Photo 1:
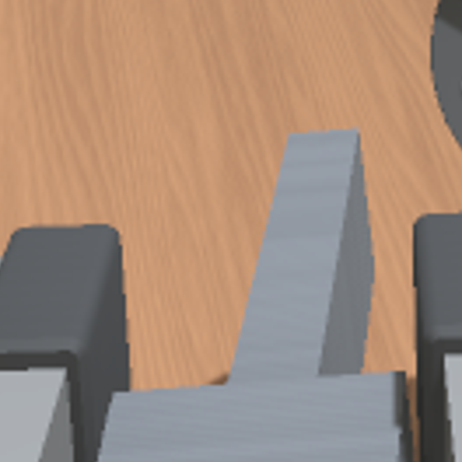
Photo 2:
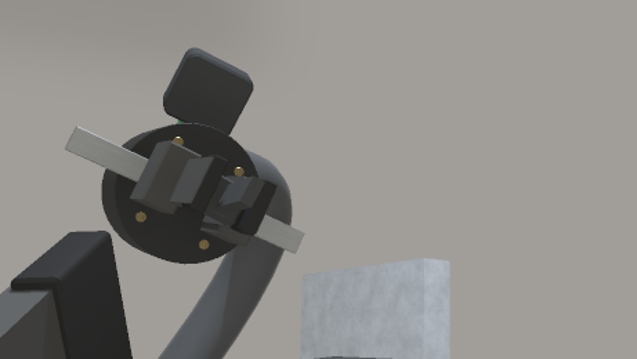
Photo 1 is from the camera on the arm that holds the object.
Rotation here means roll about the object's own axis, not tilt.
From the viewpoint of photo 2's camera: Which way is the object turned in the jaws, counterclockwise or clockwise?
clockwise
